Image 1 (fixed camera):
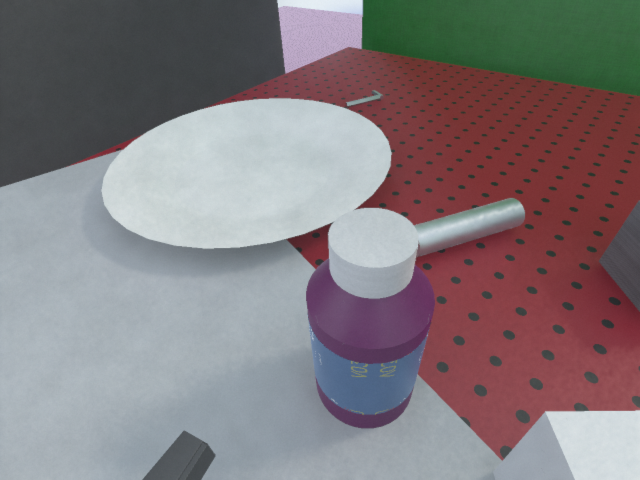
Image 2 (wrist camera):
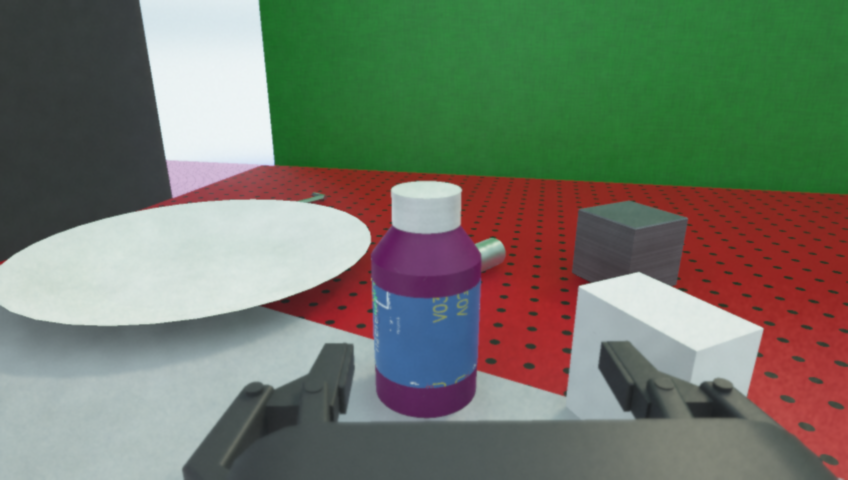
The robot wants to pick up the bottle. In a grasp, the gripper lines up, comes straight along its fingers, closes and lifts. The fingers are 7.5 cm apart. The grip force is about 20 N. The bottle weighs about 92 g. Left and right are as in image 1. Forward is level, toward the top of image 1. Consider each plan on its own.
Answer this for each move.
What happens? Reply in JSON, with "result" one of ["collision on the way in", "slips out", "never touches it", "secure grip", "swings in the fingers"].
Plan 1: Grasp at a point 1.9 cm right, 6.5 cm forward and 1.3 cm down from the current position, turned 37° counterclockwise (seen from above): {"result": "collision on the way in"}
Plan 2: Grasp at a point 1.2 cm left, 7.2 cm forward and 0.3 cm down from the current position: {"result": "collision on the way in"}
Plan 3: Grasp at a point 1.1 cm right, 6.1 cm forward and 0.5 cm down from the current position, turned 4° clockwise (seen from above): {"result": "secure grip"}
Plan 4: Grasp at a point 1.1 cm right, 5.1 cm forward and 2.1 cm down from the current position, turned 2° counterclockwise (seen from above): {"result": "slips out"}
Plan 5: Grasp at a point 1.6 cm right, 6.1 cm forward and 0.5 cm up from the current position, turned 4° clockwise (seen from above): {"result": "secure grip"}
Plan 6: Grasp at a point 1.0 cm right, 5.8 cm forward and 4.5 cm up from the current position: {"result": "never touches it"}
